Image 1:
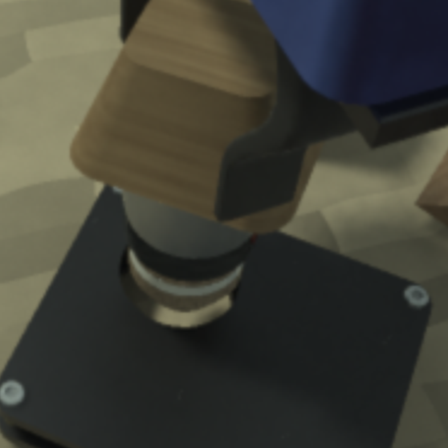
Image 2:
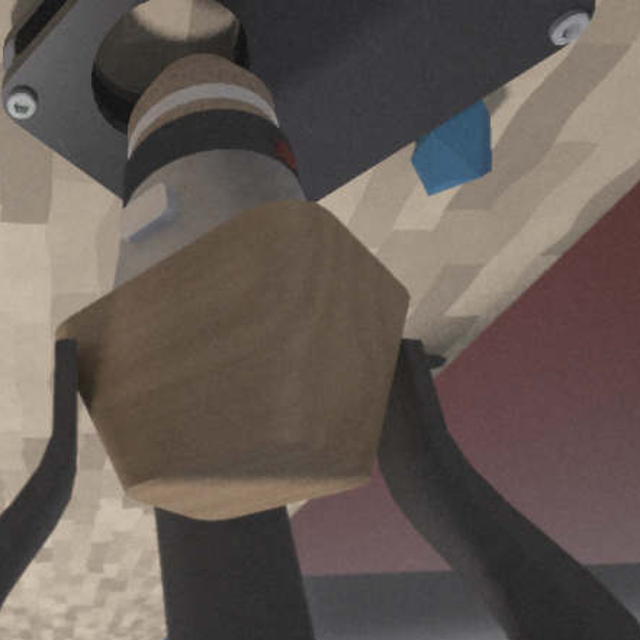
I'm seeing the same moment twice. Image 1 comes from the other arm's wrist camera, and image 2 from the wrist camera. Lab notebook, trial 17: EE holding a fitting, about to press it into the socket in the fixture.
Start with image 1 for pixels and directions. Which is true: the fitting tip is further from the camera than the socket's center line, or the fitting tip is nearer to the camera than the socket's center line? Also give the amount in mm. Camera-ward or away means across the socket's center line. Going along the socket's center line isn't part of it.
nearer, 5.7 mm

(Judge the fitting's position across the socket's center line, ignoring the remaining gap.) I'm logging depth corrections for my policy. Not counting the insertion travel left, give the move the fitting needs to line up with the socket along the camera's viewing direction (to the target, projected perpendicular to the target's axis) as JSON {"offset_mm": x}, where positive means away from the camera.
{"offset_mm": 5.7}

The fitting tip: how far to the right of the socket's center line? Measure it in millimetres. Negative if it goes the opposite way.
1.5

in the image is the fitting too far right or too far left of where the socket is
too far right

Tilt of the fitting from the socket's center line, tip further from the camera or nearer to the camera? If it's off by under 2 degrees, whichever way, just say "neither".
neither
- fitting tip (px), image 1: (183, 281)
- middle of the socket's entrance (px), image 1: (179, 272)
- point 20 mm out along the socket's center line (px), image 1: (188, 233)
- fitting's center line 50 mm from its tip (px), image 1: (196, 168)
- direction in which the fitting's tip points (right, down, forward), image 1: [0.00, 0.56, 0.83]
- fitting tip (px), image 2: (196, 96)
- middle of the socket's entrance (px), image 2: (170, 76)
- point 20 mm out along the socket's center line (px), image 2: (181, 135)
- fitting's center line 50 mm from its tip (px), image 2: (217, 273)
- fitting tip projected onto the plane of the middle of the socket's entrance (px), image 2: (193, 83)
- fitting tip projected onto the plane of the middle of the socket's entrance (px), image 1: (181, 289)
